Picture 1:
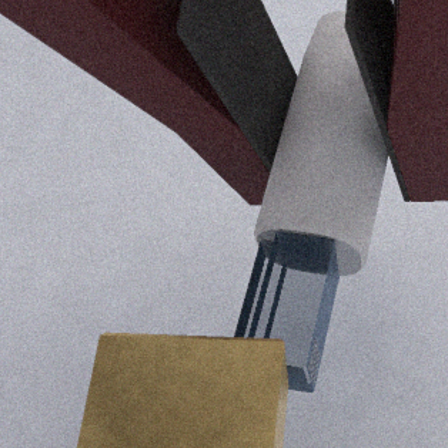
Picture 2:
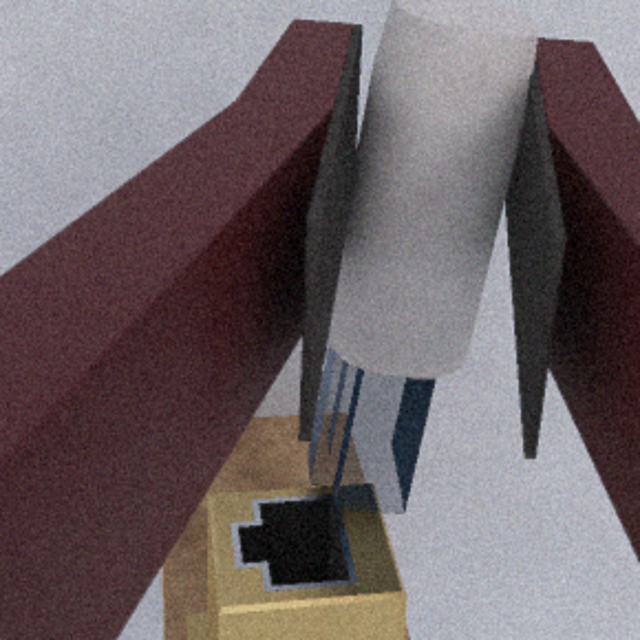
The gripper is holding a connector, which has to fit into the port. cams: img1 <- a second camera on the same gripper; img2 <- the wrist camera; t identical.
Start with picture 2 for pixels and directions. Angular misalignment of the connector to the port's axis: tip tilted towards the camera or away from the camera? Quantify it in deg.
1° towards
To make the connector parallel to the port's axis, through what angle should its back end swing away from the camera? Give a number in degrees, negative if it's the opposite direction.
-1
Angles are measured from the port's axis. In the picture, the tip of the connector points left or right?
left
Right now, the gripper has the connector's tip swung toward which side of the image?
Left
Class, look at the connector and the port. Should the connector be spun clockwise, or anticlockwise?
anticlockwise
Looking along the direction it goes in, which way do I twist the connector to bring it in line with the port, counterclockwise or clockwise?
Twist it 4° counterclockwise.
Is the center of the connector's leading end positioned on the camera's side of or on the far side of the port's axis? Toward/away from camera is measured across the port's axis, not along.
Far side
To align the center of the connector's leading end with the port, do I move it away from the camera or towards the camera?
Towards
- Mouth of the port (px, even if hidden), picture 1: [204, 359]
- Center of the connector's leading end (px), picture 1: [279, 376]
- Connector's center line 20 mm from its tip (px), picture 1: [319, 216]
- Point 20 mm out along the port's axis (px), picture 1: [229, 183]
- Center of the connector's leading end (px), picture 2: [364, 476]
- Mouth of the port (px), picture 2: [302, 540]
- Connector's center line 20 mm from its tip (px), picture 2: [403, 294]
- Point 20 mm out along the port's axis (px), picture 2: [309, 346]
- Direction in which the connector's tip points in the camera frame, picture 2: [-0.19, 0.91, 0.35]
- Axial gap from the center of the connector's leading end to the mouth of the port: 0.0006 m
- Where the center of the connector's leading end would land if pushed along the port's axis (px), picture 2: [363, 481]
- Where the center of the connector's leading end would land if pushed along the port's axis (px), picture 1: [279, 382]
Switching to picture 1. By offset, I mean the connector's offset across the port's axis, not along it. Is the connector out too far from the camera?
Yes
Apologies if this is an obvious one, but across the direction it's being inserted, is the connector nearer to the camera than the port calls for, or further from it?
further
